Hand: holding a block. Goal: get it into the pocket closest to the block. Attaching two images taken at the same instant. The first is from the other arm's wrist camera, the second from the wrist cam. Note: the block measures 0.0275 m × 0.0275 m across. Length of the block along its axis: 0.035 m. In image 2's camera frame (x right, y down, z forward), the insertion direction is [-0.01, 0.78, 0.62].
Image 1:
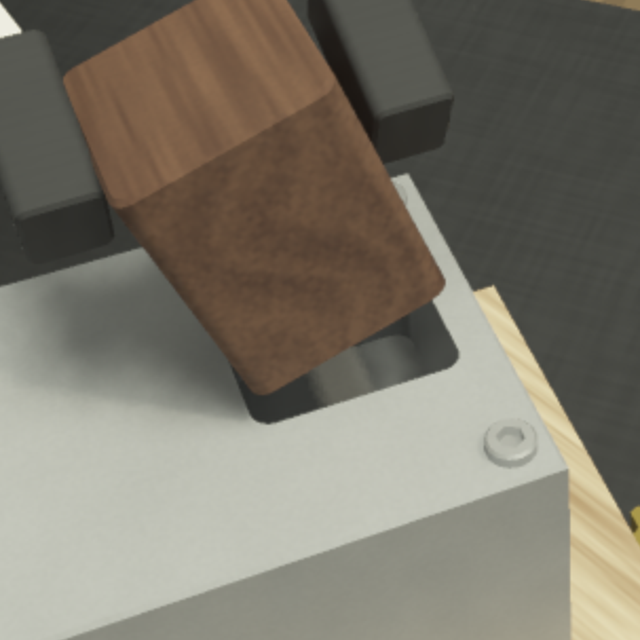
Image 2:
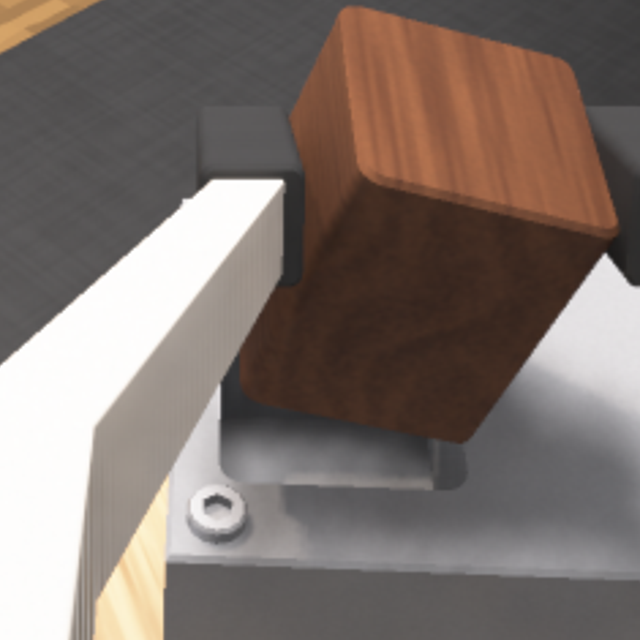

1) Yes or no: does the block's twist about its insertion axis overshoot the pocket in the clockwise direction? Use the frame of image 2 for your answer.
No
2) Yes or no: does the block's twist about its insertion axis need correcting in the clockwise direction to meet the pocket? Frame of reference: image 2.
Yes
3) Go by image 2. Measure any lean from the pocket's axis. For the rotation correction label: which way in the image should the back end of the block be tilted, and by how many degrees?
Left, 17°
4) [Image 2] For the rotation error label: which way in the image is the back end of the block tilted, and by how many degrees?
Right, 17°
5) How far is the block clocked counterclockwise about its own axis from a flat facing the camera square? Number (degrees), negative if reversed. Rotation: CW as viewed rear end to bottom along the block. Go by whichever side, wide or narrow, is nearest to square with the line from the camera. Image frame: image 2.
27
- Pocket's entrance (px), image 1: (328, 322)
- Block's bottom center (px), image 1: (320, 281)
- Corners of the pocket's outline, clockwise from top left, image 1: (197, 283), (394, 227), (465, 363), (255, 429)
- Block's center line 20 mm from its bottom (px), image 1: (251, 174)
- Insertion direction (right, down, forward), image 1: [-0.01, 0.65, 0.76]
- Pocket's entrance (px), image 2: (338, 391)
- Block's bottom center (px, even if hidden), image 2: (347, 331)
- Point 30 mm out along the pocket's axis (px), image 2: (361, 201)
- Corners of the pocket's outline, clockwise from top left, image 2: (221, 304), (444, 312), (470, 491), (218, 481)
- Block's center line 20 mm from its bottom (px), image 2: (416, 215)
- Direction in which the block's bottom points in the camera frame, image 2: [-0.30, 0.71, 0.64]
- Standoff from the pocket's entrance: 9.0 mm
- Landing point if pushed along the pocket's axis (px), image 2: (341, 384)
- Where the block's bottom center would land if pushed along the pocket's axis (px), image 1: (328, 329)
